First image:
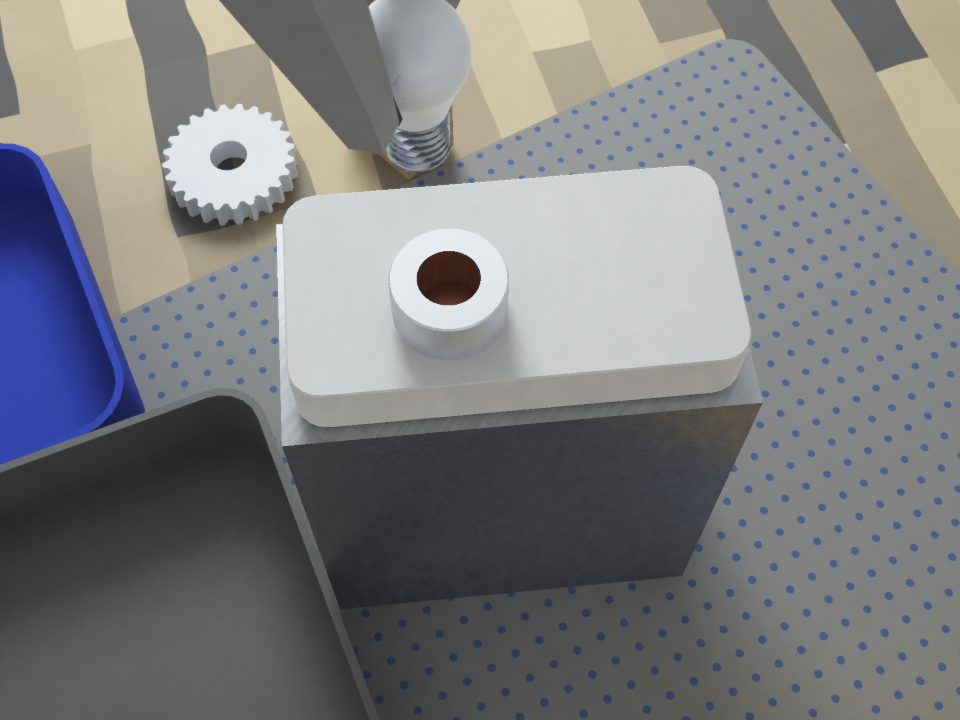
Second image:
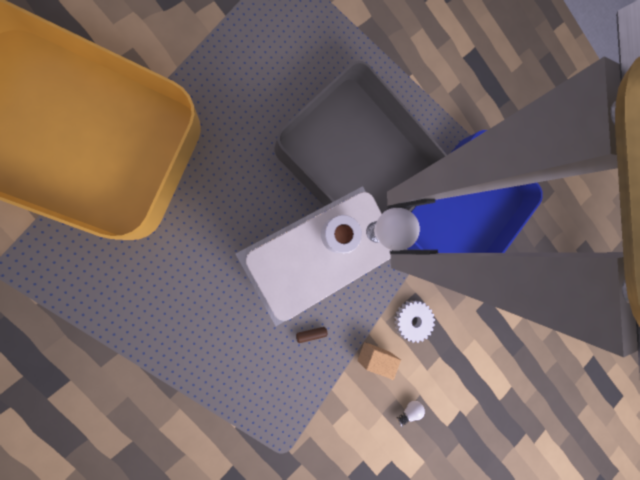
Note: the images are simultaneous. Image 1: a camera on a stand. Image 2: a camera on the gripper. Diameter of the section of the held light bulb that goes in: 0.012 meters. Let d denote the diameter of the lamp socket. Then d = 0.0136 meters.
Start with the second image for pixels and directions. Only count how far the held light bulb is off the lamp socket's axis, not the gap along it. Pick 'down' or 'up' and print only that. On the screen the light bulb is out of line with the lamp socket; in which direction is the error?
down

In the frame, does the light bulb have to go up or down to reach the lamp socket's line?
It has to go up in the frame.

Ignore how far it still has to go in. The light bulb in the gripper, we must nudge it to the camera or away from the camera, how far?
To the camera, 5.1 mm.

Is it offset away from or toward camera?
Away

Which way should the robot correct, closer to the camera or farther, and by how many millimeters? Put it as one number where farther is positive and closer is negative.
-5.1 mm
